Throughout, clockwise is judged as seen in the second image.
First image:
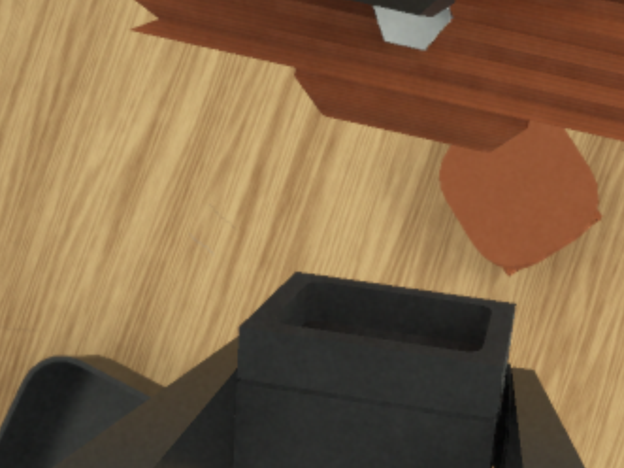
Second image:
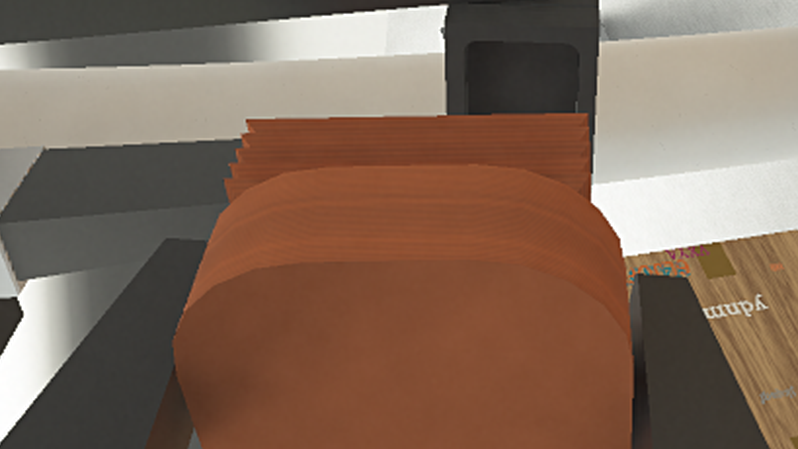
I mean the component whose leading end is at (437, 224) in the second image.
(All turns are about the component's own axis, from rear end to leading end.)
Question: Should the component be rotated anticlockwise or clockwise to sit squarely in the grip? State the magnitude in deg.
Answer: clockwise, 7.3 degrees
